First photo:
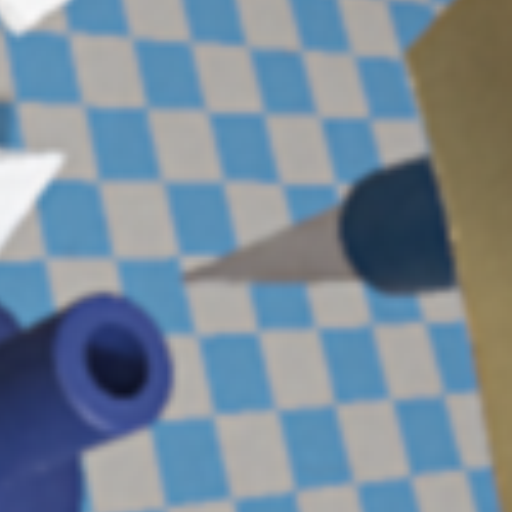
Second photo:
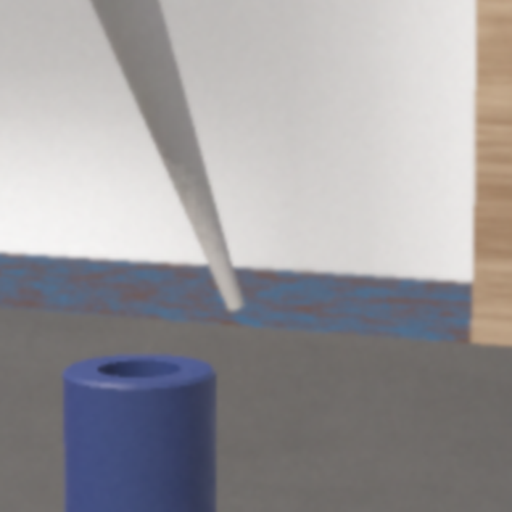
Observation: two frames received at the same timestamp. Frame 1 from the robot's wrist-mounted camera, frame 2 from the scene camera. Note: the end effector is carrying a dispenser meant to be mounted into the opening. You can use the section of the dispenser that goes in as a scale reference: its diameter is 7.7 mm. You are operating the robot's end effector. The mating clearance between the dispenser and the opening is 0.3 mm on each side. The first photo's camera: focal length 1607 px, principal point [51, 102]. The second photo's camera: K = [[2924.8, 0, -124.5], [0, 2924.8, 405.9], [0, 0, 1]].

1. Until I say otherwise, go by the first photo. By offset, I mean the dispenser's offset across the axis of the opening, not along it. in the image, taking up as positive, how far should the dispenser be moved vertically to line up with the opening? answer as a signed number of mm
-4.4 mm
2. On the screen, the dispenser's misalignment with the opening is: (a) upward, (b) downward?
(a) upward
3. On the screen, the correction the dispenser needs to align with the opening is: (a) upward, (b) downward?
(b) downward
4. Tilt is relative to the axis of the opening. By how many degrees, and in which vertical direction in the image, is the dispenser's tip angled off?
6° up
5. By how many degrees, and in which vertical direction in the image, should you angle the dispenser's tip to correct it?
6° down
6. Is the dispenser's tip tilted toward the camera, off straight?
No.
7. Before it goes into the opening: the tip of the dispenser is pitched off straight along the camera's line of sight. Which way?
Away from the lens
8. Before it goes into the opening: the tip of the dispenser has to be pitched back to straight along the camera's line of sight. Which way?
Toward the lens
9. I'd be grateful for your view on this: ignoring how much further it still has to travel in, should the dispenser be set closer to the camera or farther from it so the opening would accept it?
closer
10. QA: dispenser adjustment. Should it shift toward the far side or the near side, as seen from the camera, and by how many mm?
Near side, 8.7 mm
